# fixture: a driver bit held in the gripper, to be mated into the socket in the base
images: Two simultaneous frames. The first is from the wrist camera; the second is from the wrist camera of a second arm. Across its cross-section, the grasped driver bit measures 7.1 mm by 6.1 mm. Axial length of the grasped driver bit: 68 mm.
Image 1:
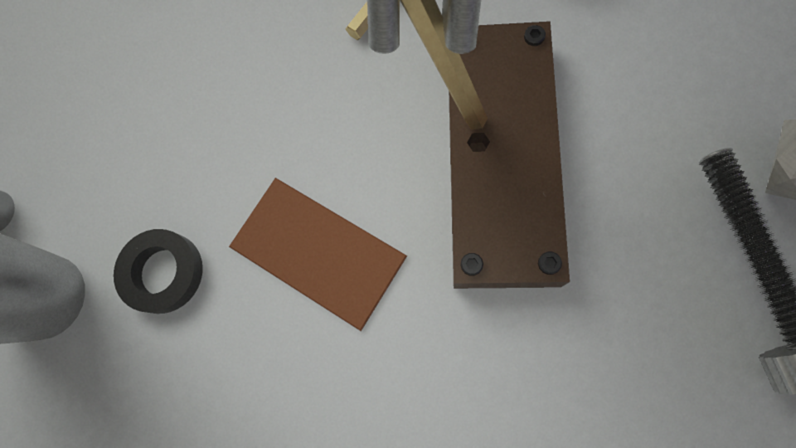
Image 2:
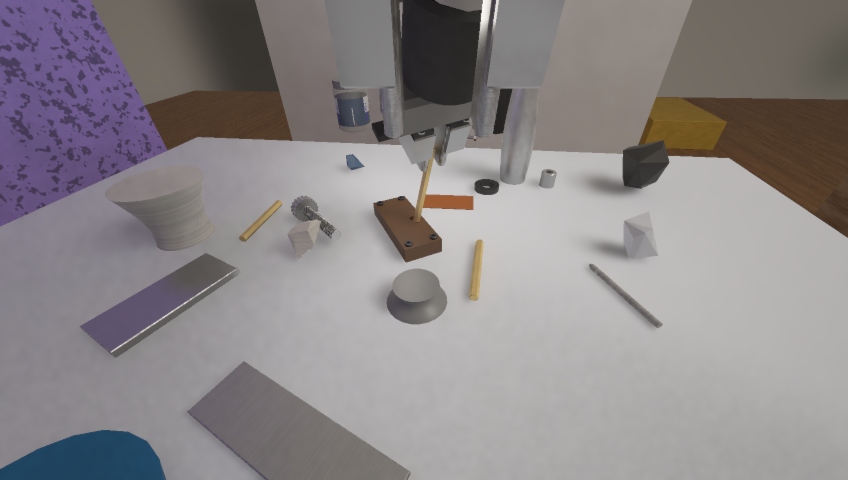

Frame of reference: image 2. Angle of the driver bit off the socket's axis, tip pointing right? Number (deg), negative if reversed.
-13
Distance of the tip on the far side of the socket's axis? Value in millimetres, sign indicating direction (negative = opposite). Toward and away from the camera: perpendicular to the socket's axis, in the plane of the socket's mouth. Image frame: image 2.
-6.3
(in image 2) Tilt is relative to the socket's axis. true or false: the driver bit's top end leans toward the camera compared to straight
false
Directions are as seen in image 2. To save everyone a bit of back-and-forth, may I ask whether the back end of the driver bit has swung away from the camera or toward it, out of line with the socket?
Away
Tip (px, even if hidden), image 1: (476, 120)
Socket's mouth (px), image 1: (478, 142)
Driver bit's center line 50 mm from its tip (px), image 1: (433, 32)
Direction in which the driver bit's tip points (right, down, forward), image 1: [0.33, 0.23, 0.91]
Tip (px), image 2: (416, 220)
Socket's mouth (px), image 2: (413, 218)
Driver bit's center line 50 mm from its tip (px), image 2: (427, 168)
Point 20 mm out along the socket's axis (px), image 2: (412, 199)
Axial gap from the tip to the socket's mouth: 0.9 mm
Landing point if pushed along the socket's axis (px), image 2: (416, 221)
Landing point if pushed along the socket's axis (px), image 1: (476, 121)
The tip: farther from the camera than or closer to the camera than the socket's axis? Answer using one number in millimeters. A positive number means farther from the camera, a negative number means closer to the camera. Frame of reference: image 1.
+6.8
